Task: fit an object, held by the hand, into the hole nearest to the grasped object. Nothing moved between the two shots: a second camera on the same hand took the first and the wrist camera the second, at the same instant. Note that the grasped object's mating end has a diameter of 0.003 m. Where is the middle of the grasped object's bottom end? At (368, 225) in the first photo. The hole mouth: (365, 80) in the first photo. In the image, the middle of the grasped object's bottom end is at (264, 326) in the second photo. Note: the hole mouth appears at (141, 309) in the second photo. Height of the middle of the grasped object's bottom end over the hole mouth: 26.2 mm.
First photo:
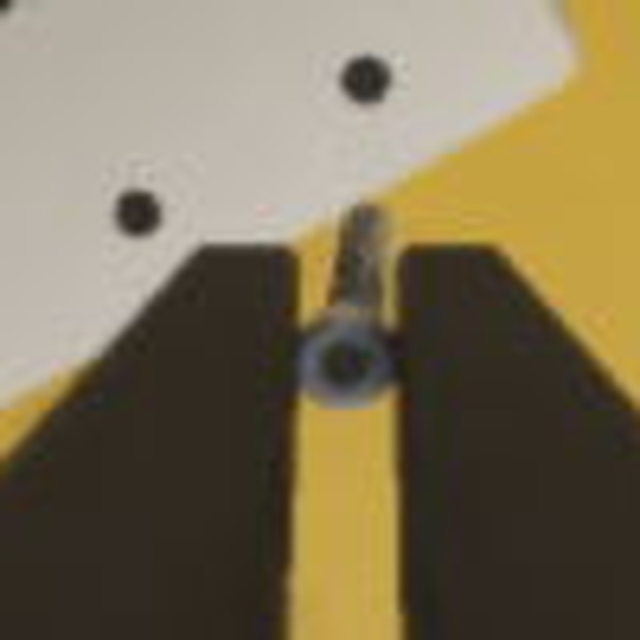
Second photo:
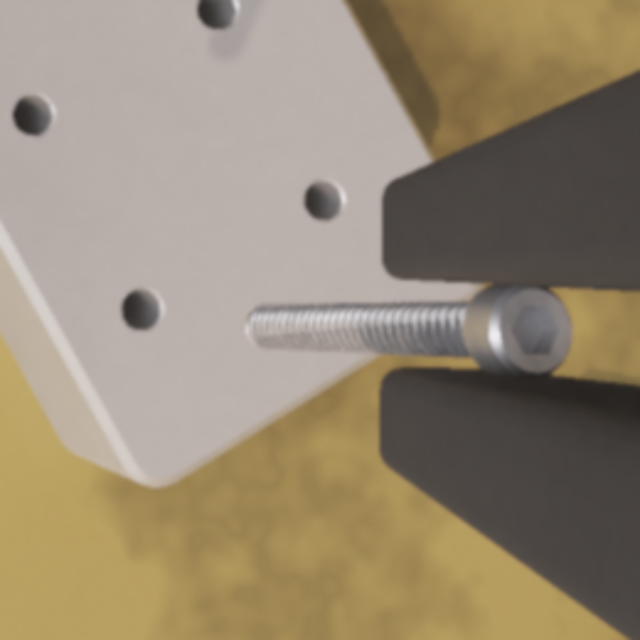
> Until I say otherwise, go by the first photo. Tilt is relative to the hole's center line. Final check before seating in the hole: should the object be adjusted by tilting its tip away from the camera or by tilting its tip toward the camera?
It should be adjusted by tilting its tip 5° toward the camera.
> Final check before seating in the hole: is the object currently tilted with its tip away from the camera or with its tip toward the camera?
It is tilted with its tip 5° away from the camera.
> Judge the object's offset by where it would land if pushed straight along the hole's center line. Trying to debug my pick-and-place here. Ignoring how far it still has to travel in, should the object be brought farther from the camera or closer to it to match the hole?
Closer
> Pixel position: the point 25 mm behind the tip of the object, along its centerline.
(346, 358)
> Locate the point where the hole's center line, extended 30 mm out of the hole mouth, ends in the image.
(368, 230)
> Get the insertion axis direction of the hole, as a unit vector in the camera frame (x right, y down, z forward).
[0.03, -0.23, 0.97]
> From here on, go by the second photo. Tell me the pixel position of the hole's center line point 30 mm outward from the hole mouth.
(306, 329)
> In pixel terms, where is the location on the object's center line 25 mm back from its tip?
(520, 330)
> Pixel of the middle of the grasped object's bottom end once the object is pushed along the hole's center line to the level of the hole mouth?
(129, 309)
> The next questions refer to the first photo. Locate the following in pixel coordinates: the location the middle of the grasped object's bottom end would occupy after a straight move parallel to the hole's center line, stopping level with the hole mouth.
(365, 96)
